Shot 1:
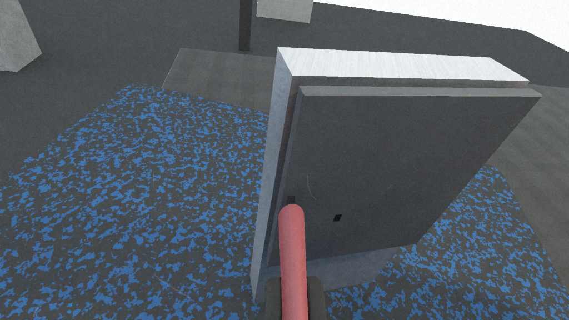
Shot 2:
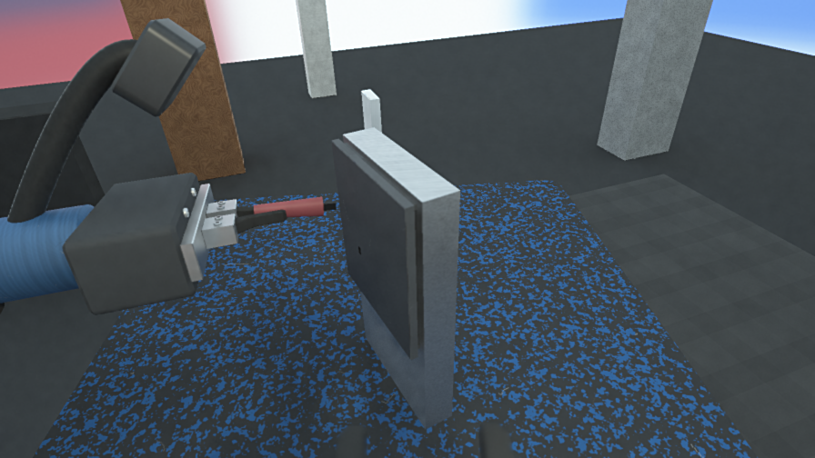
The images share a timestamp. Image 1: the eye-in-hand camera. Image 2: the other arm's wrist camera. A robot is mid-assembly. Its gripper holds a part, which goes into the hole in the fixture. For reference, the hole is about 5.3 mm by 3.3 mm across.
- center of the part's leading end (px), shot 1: (290, 200)
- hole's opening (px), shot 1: (337, 218)
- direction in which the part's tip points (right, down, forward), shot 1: [-0.01, -0.60, 0.80]
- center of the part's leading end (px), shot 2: (335, 205)
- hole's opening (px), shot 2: (359, 250)
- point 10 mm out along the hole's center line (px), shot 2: (344, 255)
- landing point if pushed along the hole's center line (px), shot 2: (340, 204)
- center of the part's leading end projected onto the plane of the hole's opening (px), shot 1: (288, 193)
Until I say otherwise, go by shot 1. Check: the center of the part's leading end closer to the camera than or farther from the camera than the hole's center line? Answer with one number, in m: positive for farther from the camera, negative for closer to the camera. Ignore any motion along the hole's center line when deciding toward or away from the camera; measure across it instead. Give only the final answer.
-0.029
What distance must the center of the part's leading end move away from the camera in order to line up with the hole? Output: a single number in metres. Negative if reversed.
0.029
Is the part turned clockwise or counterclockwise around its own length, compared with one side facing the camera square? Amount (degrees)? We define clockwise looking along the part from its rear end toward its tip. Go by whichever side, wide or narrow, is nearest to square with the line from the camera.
Can't tell exactly from this view: probably between 31° clockwise and 6° counterclockwise. I'd look again from closer, or from another side.
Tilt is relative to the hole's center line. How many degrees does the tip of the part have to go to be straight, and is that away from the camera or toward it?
11°, toward the camera
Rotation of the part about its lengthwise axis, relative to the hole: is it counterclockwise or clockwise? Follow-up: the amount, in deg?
Unclear from this view: somewhere between 20° clockwise and 11° counterclockwise. A closer look or another angle would help.
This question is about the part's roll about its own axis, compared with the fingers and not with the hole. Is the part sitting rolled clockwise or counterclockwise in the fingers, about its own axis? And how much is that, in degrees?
Unclear from this view: probably between 18° clockwise and 13° counterclockwise. I'd look again from closer, or from another side.
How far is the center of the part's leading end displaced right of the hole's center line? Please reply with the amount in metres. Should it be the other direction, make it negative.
-0.015
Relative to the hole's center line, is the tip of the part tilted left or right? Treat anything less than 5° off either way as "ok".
right
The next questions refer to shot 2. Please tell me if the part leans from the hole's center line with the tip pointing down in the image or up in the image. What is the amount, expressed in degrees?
12° down
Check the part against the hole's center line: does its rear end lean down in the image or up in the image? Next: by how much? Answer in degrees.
12° up
